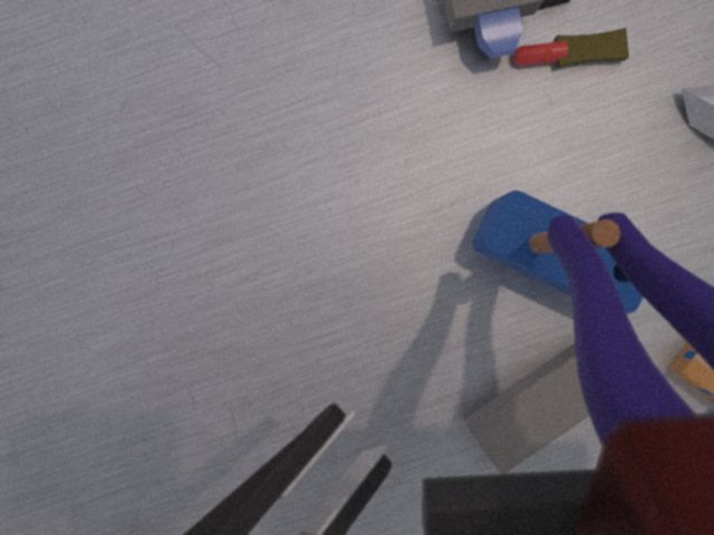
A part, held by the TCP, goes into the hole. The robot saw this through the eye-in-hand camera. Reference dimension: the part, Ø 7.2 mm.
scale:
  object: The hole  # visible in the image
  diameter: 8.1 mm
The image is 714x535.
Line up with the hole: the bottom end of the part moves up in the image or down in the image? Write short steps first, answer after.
Tip at [539, 243], hole at [624, 272]
Gap along the axis ≈ 1.5 mm
Pushed straight in, it lands at [537, 243]
Its miss has a component of 32.0 px up in the image
Scale that way ≈ 2.76 px/mm
Offset = 32.0 / 2.76 = 11.6 mm
Answer: Down

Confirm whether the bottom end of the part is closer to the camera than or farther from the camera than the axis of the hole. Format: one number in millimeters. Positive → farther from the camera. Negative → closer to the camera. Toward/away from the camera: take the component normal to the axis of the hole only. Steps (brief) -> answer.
Tip at [539, 243], hole at [624, 272]
Gap along the axis ≈ 1.5 mm
Pushed straight in, it lands at [537, 243]
Its miss has a component of 85.0 px closer to the camera
Scale that way ≈ 2.78 px/mm
Offset = 85.0 / 2.78 = 30.6 mm
Answer: -30.6

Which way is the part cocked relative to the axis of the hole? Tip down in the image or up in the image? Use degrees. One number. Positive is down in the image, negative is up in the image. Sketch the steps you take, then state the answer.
Tip at [539, 243]
50 mm back along its center line: [597, 234]
If it were straight, that would be at [597, 235]
The difference has a component of 1.0 px up in the image
At about 3.7 px/mm, that's 1.0 / 3.7 = 0.3 mm
Its rear end leans asin(0.3 / 50) = 0° that way
Answer: 0

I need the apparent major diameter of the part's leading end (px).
20 px

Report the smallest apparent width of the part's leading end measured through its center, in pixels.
20 px

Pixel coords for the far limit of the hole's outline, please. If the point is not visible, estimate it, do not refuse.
[635, 271]

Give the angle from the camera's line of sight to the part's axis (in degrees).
18°

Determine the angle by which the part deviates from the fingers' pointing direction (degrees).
35°

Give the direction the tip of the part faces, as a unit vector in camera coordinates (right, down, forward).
[0.01, 0.00, 1.00]

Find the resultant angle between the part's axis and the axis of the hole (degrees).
0°
